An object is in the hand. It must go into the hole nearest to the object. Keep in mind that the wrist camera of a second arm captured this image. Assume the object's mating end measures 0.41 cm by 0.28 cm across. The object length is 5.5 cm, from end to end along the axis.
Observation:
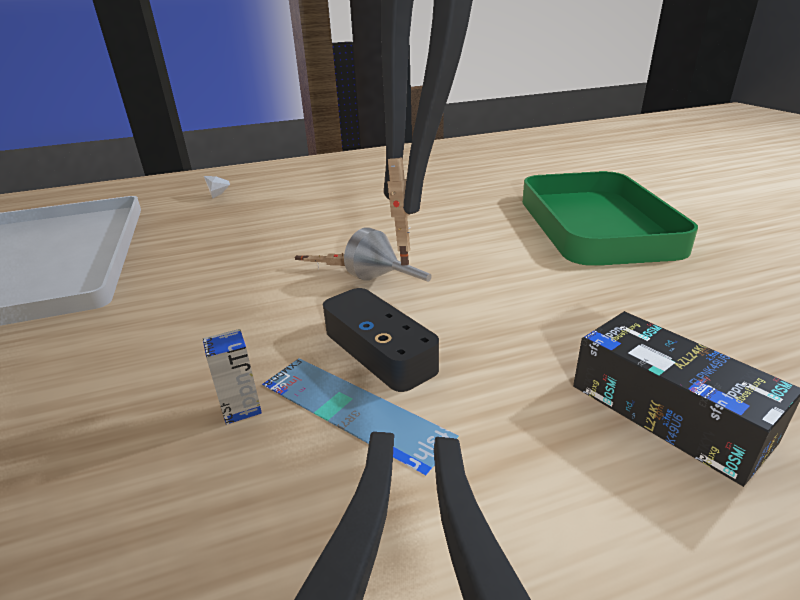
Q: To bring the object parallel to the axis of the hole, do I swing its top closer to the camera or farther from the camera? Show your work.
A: Tip at [405, 264]
50 mm back along its center line: [396, 169]
If it were straight, that would be at [402, 172]
The difference has a component of 5.3 px farther from the camera
At about 0.61 px/mm, that's 5.3 / 0.61 = 8.7 mm
Its top leans asin(8.7 / 50) = 10° that way, so its tip points closer to the camera
So: closer

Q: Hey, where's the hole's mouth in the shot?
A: [406, 327]

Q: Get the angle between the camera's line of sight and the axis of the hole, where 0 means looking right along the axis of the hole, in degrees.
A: 56 deg

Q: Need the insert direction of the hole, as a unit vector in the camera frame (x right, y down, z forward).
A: [0.04, 0.86, 0.52]

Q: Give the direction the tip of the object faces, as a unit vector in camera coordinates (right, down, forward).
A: [0.10, 0.93, 0.36]

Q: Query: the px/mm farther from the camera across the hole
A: 1.0

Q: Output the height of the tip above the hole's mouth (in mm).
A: 40.0 mm

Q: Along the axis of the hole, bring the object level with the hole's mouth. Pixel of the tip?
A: [407, 326]

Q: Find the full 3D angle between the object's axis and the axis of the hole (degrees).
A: 11 deg
